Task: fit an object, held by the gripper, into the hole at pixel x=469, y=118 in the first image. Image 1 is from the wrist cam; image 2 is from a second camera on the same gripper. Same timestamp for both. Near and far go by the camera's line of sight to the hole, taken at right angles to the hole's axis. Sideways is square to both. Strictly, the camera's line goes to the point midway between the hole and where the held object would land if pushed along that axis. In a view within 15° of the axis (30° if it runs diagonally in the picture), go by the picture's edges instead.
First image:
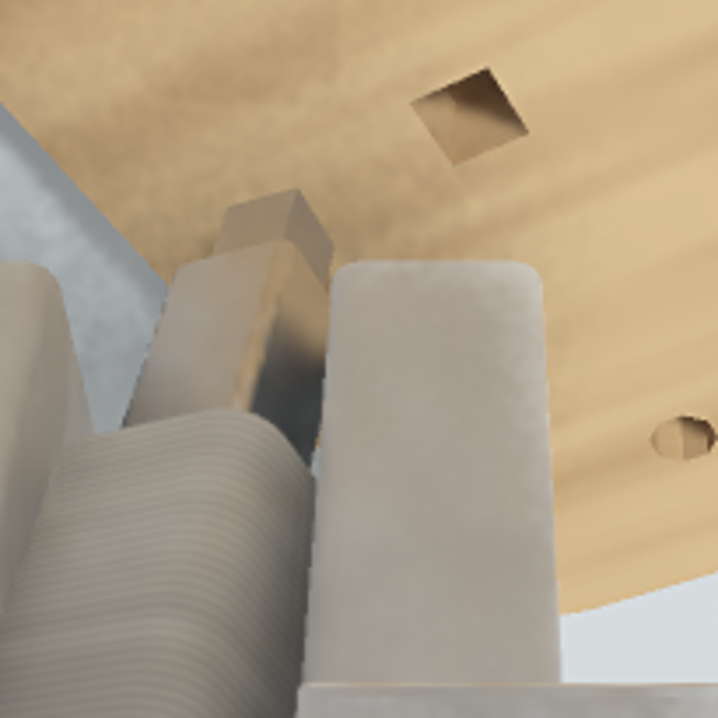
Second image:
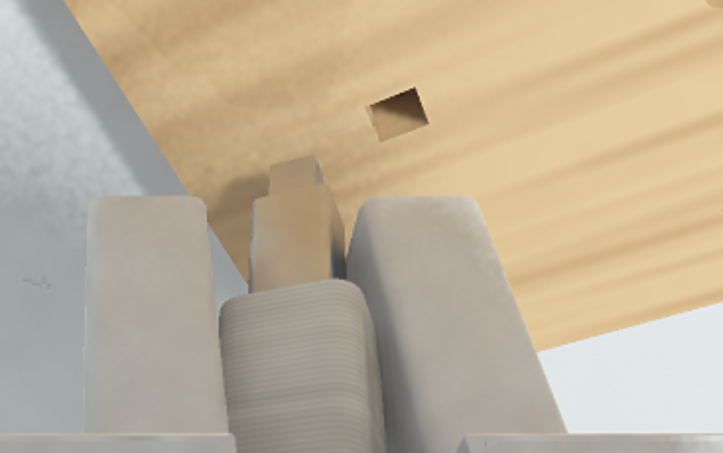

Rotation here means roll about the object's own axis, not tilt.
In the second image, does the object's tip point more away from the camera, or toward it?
away

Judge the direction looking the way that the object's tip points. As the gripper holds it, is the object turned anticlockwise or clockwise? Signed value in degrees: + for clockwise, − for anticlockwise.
-24.2
